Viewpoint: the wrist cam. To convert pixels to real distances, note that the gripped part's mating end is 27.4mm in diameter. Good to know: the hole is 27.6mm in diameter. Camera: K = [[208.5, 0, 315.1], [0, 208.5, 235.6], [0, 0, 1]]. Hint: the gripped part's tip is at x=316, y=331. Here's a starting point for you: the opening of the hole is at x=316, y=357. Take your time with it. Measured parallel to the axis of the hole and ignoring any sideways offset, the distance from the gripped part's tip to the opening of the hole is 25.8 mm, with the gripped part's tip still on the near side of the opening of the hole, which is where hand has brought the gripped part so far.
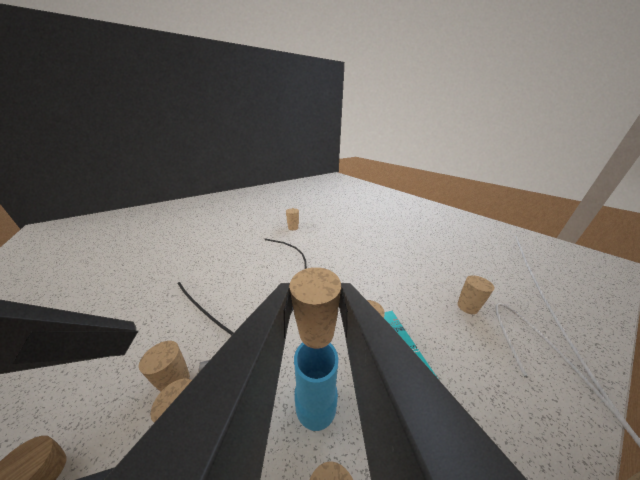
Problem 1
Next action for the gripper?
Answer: Move the gripped part 2.9 mm closer to the camera. Then slide it straight in.
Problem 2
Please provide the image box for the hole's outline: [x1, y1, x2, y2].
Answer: [297, 340, 335, 378]
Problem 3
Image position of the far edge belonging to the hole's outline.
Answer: x=316, y=340
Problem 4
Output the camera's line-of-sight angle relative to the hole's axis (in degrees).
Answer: 30°
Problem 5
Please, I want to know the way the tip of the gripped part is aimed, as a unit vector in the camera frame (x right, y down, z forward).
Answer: [0.02, 0.86, 0.52]
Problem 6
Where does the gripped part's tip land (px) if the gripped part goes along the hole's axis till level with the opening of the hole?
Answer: x=316, y=353
